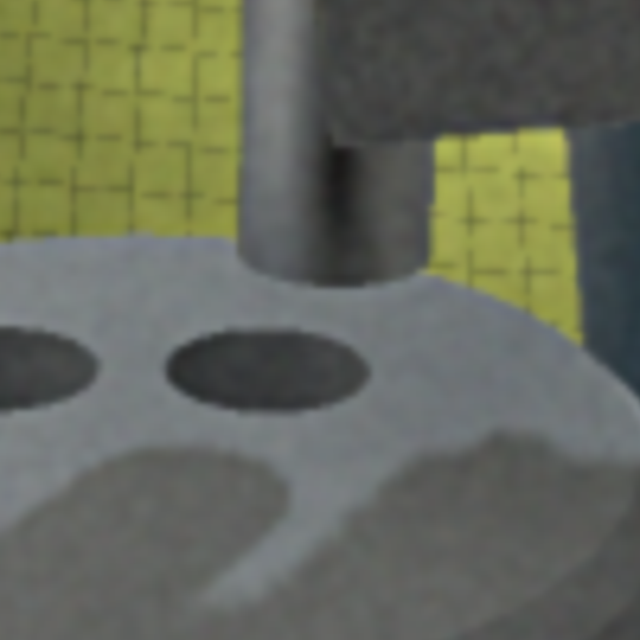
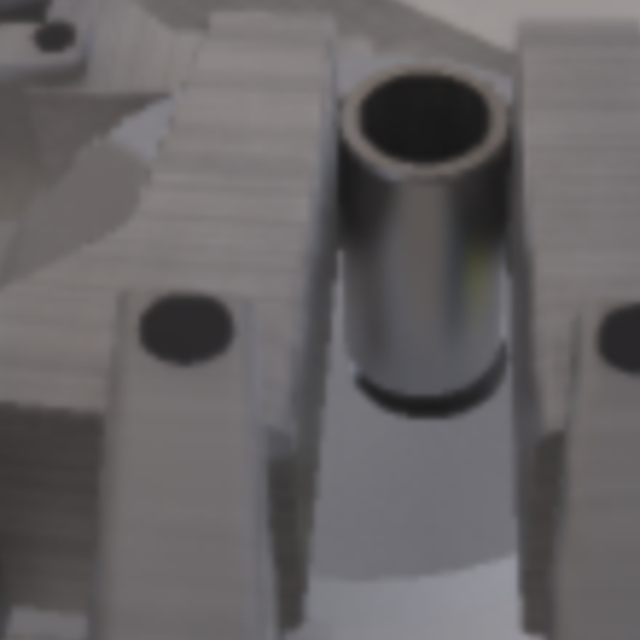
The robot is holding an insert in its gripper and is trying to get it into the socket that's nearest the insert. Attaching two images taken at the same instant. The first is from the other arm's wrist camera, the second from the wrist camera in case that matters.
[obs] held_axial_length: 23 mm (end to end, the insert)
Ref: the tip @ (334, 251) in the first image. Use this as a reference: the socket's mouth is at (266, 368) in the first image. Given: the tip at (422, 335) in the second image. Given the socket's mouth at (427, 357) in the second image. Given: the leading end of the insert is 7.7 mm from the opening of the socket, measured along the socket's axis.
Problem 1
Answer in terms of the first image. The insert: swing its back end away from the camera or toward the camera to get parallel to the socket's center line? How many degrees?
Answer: 0 deg
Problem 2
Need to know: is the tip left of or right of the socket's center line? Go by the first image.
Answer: right
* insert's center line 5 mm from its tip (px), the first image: (336, 170)
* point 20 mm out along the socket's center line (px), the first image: (274, 46)
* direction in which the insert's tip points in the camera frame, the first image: [-0.01, 0.98, 0.19]
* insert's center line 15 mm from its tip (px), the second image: (423, 201)
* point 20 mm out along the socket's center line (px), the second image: (430, 188)
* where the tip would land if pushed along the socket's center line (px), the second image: (421, 394)
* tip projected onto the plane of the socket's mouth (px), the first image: (329, 370)
